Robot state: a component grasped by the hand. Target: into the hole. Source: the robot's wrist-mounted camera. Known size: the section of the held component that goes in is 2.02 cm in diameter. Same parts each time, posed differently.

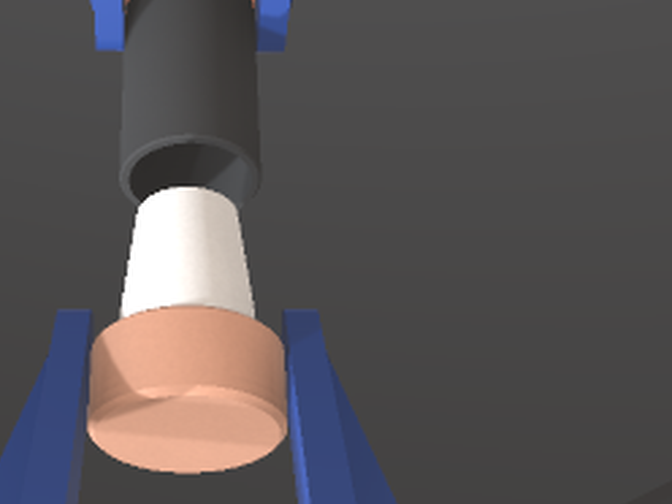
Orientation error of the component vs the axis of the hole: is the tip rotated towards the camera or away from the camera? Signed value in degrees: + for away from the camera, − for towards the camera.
0.0
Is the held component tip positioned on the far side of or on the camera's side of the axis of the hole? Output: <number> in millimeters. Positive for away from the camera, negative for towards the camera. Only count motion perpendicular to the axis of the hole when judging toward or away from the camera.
-8
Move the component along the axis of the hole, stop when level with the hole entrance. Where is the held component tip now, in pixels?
x=187, y=153
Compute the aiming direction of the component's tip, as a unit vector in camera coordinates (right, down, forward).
[0.01, -0.87, 0.49]
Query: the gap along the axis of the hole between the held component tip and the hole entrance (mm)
13 mm

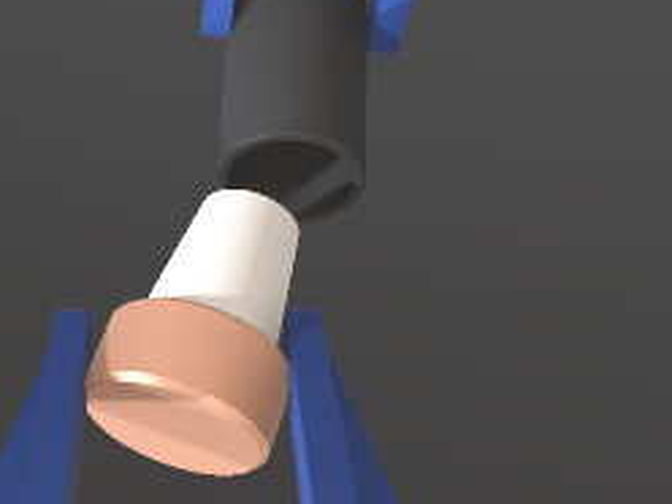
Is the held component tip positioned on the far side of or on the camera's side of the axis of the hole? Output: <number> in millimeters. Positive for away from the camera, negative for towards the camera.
-1
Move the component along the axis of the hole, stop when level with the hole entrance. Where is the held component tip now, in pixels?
x=253, y=177
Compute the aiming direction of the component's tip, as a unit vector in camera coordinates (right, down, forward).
[0.33, -0.83, 0.45]
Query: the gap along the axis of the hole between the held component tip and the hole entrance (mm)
9 mm

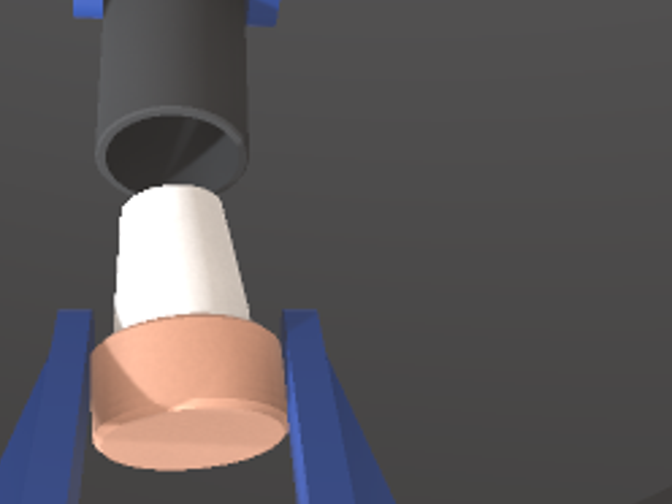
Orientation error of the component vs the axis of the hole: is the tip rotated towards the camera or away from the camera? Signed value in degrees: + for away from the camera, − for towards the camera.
-5.9
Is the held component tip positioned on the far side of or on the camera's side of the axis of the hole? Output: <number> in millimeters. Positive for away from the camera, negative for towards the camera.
5
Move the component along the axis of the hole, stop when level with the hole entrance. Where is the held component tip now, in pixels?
x=172, y=178
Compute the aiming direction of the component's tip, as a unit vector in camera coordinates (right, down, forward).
[-0.08, -0.91, 0.41]
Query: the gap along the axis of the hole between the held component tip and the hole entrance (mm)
7 mm

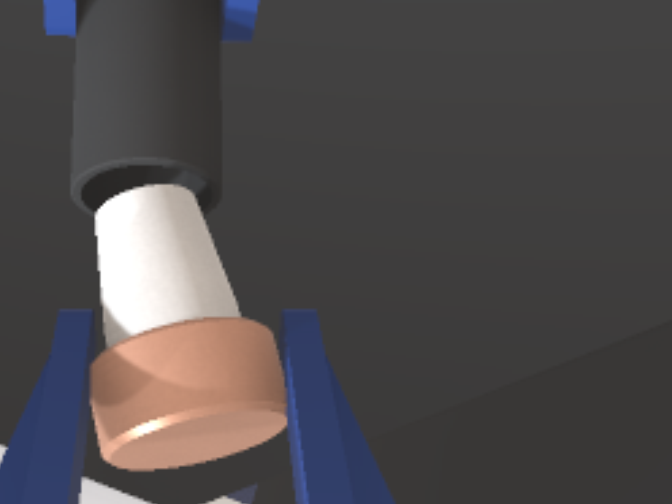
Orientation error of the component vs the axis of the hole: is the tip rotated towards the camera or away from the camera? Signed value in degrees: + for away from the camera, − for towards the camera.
0.4
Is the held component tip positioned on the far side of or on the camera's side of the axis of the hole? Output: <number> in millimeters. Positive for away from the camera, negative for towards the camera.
-2
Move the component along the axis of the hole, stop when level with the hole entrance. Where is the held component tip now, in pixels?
x=145, y=191
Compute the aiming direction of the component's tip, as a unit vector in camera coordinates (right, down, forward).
[-0.21, -0.92, 0.33]
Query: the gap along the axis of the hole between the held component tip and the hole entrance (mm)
3 mm

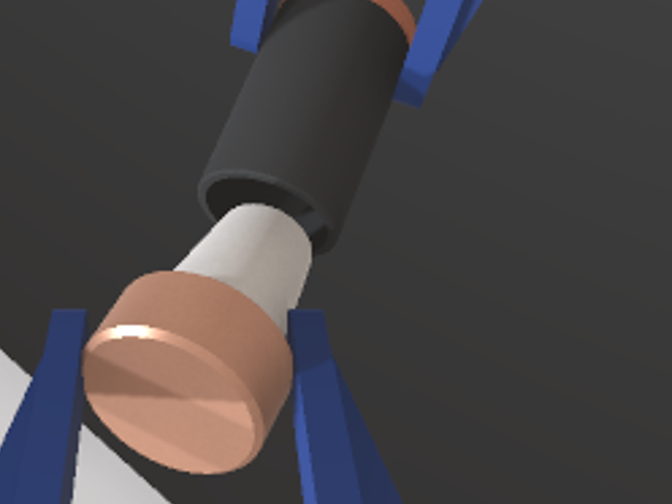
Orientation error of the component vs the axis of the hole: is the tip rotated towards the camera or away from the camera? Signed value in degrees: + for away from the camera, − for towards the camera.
18.4
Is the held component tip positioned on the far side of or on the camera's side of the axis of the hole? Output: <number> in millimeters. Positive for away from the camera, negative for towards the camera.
2
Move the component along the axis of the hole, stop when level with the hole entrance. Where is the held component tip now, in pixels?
x=273, y=225
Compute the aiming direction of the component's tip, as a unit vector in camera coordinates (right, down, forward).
[0.42, -0.65, 0.64]
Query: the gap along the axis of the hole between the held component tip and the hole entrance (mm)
4 mm

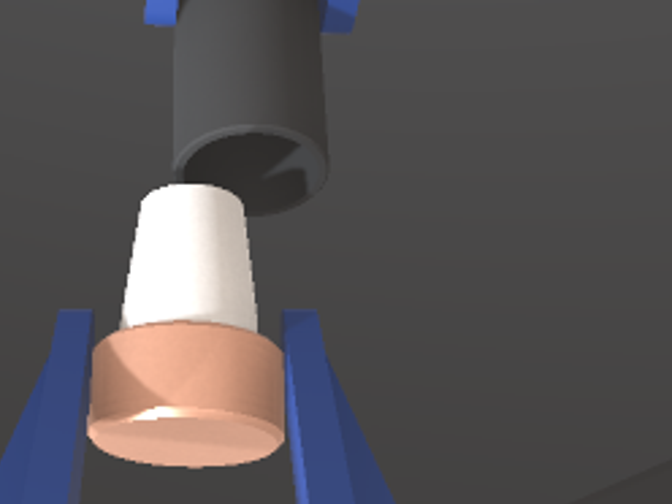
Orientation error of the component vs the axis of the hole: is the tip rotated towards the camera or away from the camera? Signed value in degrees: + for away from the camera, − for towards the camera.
-6.9
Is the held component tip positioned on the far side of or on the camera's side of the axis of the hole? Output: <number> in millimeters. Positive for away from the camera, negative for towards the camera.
4
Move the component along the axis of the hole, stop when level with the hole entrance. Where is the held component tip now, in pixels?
x=192, y=191
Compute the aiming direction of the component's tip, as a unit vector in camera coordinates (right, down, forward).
[0.03, -0.93, 0.36]
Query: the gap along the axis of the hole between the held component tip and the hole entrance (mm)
3 mm

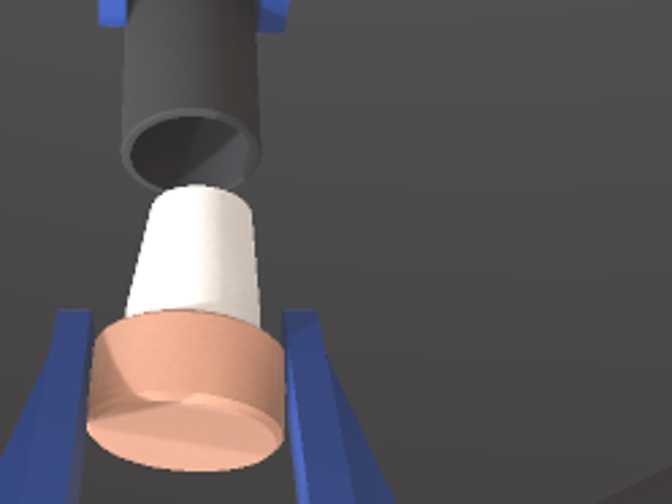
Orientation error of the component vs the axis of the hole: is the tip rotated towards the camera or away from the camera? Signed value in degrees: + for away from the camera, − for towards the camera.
-3.0
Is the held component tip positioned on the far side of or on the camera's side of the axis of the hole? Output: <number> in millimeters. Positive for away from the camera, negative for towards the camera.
-8
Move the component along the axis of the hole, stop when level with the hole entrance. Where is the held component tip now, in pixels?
x=200, y=125
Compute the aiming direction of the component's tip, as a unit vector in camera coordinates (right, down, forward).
[0.08, -0.89, 0.45]
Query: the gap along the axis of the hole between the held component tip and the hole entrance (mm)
18 mm

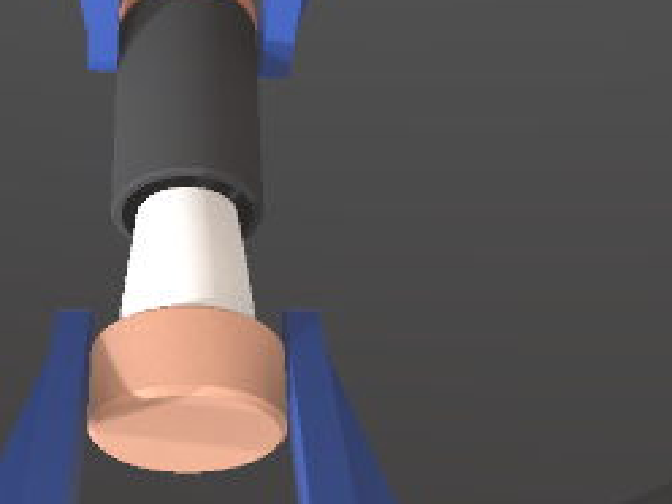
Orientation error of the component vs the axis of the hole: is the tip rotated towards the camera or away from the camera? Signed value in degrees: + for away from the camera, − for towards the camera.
0.0
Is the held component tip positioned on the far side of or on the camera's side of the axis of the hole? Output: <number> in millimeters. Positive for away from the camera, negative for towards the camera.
0
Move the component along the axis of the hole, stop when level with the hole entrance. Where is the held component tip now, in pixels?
x=187, y=216
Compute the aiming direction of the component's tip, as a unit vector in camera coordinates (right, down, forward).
[0.01, -0.87, 0.49]
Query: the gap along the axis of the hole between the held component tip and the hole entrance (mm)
0 mm
